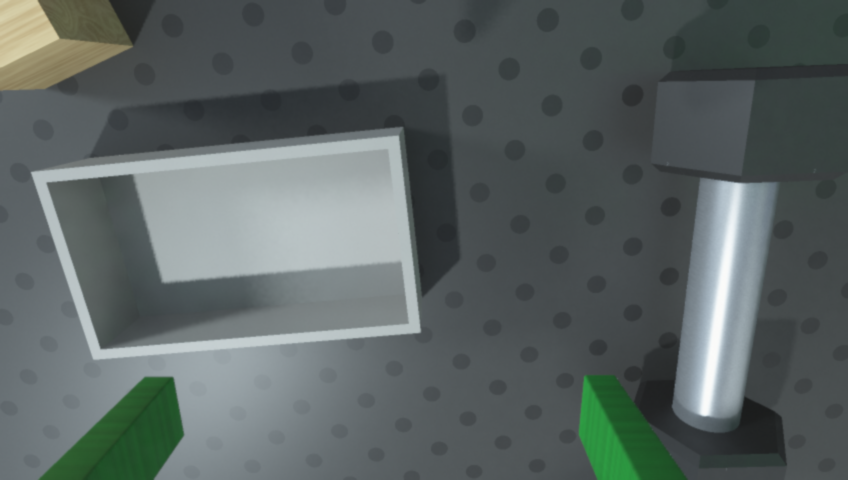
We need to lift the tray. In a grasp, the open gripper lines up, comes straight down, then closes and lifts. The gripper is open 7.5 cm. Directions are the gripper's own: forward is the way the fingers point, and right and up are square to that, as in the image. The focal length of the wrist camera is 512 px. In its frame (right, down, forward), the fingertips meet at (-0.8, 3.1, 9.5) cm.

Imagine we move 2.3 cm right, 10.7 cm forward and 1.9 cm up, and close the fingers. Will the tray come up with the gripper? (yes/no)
yes

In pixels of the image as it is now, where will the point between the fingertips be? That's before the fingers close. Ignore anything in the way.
(467, 187)

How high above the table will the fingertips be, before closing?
1.7 cm
